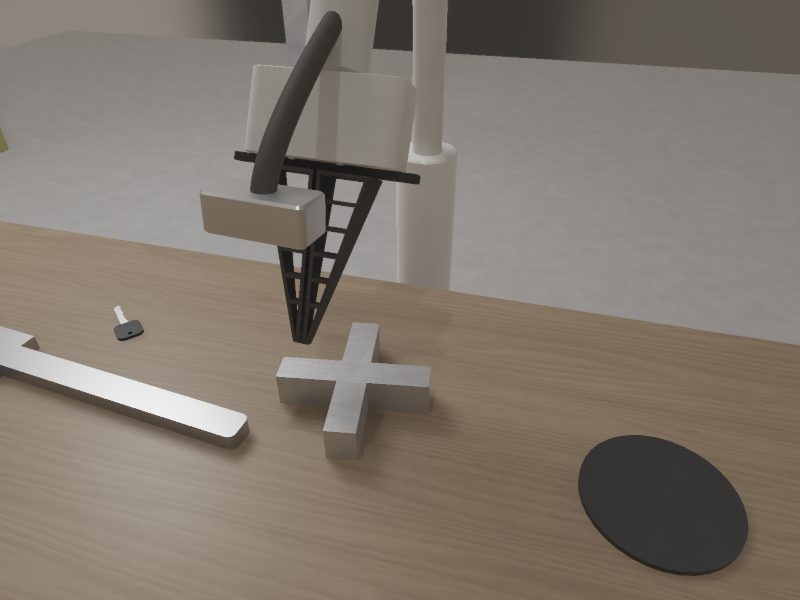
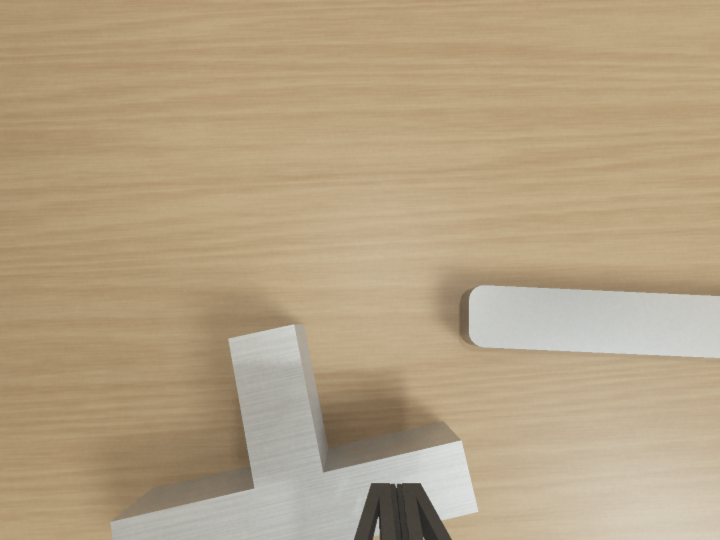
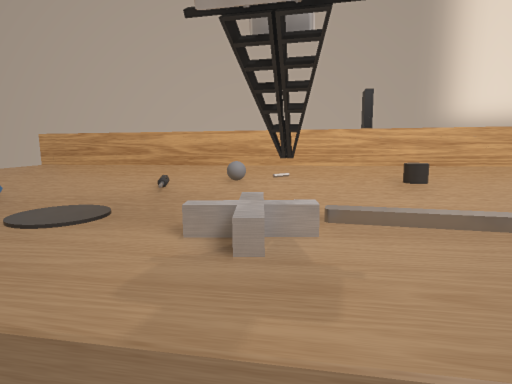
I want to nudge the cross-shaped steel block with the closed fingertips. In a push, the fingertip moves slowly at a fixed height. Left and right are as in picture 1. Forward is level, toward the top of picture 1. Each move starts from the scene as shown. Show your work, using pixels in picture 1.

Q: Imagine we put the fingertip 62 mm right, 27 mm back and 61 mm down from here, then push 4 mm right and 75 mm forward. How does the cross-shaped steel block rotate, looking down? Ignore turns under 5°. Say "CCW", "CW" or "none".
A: Center of mass: (354, 385)
Path: (391, 431) to (397, 361)
Looking along the push, its line passes 30 mm right of the center of mass.
Pushing on the right turns it counterclockwise.
Answer: CCW

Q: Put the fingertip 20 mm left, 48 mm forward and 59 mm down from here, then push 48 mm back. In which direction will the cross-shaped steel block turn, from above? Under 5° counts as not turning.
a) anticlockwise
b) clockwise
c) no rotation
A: Center of mass: (354, 385)
Path: (293, 360) to (284, 401)
Looking along the push, its line passes 53 mm right of the center of mass.
Pushing on the right turns it counterclockwise.
Answer: a

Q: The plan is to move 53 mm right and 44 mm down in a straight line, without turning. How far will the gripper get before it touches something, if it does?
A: Path of the gripper's tip: (302, 342) to (378, 387)
Height above the table: 66 mm to 23 mm
After 59 mm, a finger hits the cross-shaped steel block at (365, 379).
Answer: About 59 mm

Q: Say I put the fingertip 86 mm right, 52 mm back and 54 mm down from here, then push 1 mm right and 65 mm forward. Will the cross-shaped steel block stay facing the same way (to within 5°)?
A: Center of mass: (354, 385)
Path: (425, 452) to (423, 385)
Looking along the push, its line passes 53 mm right of the center of mass.
Pushing on the right turns it counterclockwise.
Answer: No

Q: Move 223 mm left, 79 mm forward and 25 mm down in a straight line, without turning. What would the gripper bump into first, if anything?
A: Path of the gripper's tip: (302, 342) to (53, 305)
Height above the table: 66 mm to 41 mm
Nothing is in the way.
Answer: Nothing
